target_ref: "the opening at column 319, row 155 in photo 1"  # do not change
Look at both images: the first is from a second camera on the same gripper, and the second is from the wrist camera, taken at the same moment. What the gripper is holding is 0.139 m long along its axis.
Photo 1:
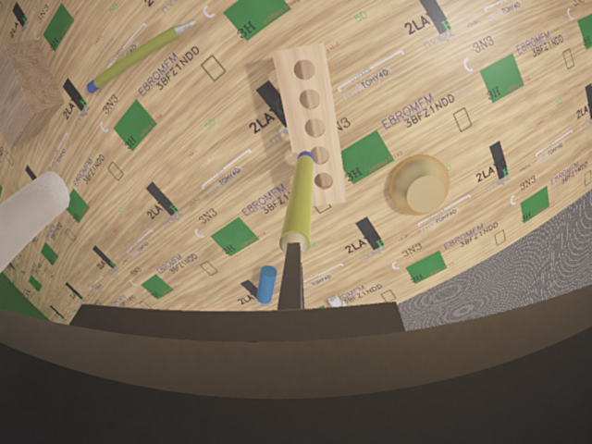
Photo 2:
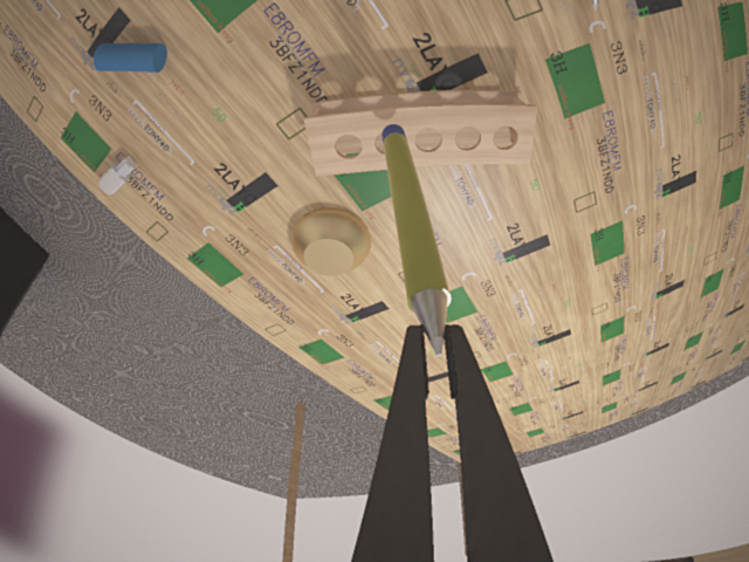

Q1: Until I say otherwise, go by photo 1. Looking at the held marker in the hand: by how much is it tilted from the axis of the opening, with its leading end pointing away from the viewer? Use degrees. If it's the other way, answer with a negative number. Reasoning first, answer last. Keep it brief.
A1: If it were straight, the held marker would be seen about 20° from end-on
It's seen about 17° from end-on
Its back end leans 20 - 17 = 3° toward the viewer, so its leading end points away from the viewer
Final answer: +3
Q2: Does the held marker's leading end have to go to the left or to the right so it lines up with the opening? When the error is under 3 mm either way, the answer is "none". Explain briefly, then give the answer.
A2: Leading end at (305, 158), opening at (319, 155)
Gap along the axis ≈ 10.9 mm
Pushed straight in, it lands at (306, 153)
Its miss has a component of 13.1 px to the left
Scale that way ≈ 1.21 px/mm
Offset = 13.1 / 1.21 = 10.8 mm
Final answer: right
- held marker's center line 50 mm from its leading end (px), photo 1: (302, 181)
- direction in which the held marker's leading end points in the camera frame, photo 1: [0.07, -0.49, 0.87]
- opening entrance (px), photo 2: (388, 143)
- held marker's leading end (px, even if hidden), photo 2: (393, 133)
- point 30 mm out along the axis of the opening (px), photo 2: (390, 166)
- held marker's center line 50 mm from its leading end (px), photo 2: (403, 177)
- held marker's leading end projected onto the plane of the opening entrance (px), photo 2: (392, 126)
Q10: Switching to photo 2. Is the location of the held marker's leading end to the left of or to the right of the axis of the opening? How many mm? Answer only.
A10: right, 3.1 mm
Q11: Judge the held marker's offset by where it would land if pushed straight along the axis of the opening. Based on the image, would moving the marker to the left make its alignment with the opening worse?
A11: No
